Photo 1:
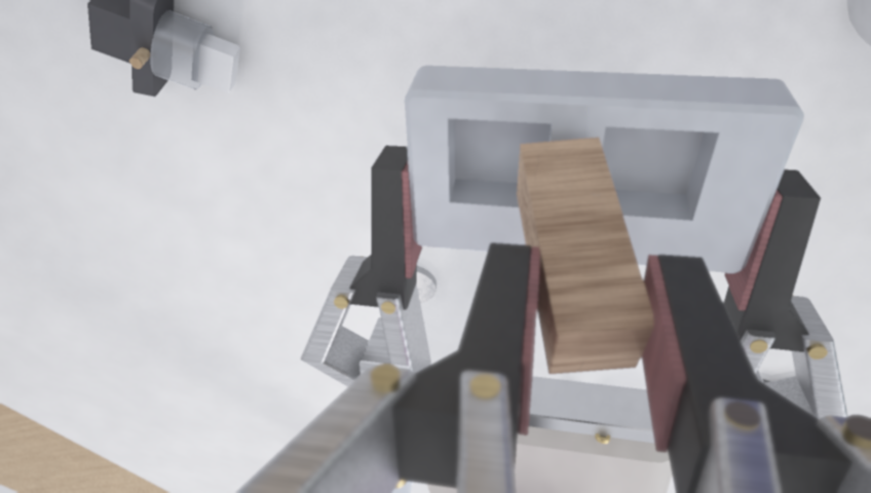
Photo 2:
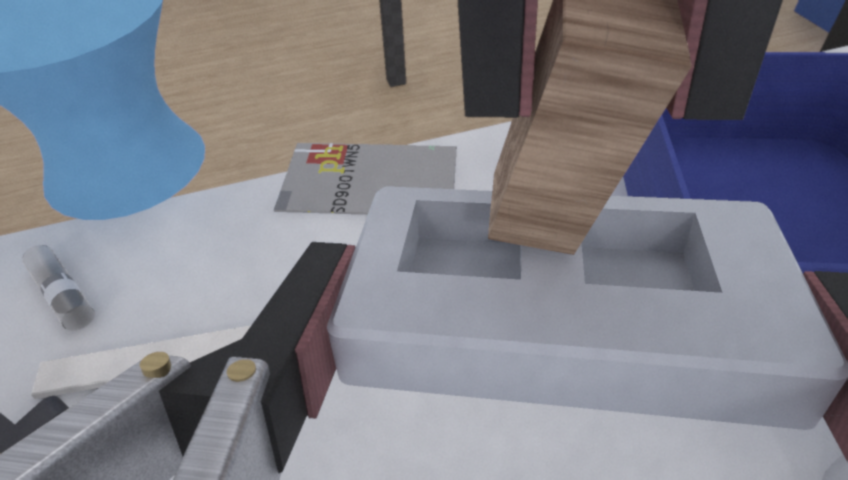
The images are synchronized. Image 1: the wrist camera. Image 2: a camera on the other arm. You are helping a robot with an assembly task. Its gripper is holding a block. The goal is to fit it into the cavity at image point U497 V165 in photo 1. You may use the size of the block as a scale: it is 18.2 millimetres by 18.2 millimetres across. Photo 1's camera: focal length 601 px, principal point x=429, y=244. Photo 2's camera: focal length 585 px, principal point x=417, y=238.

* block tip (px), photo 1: x=555, y=166
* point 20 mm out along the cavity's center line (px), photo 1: x=489, y=211
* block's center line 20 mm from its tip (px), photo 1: x=570, y=232
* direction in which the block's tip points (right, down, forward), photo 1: [-0.05, -0.81, 0.59]
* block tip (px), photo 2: x=531, y=213
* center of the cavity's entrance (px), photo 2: x=463, y=236
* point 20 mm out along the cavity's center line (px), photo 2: x=462, y=158
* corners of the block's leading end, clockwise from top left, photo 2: x=493, y=174, x=572, y=189, x=573, y=255, x=487, y=239
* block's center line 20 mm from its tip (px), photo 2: x=560, y=150
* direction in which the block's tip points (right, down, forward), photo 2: [-0.11, 0.56, 0.82]
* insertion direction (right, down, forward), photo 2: [0.06, 0.77, 0.63]
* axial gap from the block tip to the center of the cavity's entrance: 4.5 mm
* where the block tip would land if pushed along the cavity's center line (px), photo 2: x=530, y=229
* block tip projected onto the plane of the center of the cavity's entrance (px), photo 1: x=555, y=157
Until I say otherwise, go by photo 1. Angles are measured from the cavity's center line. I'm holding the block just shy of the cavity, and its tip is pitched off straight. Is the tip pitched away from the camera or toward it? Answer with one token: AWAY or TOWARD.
TOWARD
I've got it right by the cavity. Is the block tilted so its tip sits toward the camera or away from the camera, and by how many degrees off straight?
Tip toward the camera, 14.8°
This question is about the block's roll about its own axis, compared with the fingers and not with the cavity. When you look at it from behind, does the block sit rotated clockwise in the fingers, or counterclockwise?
clockwise
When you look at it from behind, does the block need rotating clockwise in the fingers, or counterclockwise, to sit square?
counterclockwise
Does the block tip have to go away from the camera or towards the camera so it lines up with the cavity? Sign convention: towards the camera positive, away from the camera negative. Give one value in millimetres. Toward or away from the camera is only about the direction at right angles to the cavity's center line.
-3.9
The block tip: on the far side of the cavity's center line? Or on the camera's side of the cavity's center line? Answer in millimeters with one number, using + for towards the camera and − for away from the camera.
3.9
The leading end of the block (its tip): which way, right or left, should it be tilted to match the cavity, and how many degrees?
Right, 12.5°
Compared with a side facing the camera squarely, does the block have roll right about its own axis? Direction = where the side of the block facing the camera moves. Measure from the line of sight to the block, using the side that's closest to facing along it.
yes
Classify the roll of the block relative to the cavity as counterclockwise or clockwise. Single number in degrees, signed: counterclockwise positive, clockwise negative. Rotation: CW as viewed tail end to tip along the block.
1.2
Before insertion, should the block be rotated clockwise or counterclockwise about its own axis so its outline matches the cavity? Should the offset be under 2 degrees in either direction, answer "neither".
neither
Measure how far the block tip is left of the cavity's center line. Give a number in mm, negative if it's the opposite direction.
-14.4
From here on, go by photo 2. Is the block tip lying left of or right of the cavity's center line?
right
